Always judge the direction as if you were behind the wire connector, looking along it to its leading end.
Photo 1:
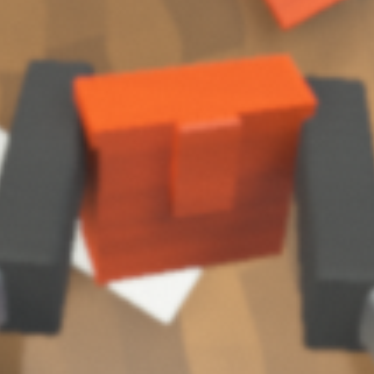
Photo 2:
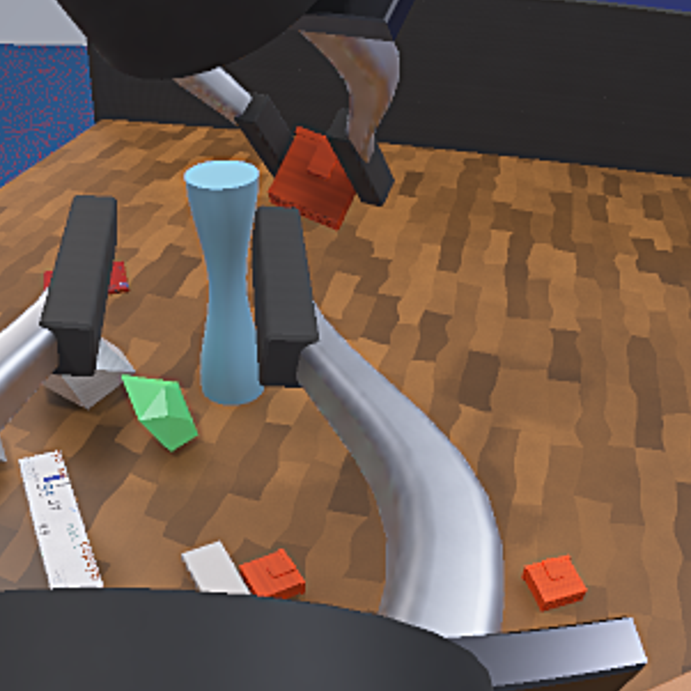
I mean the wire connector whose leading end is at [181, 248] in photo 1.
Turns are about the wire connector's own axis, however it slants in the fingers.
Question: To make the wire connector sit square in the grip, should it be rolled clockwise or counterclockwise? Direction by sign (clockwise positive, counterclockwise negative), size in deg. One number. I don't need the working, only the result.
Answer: 19
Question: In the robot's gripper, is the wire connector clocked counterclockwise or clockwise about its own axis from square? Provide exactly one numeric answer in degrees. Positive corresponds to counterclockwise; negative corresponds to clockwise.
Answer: 19
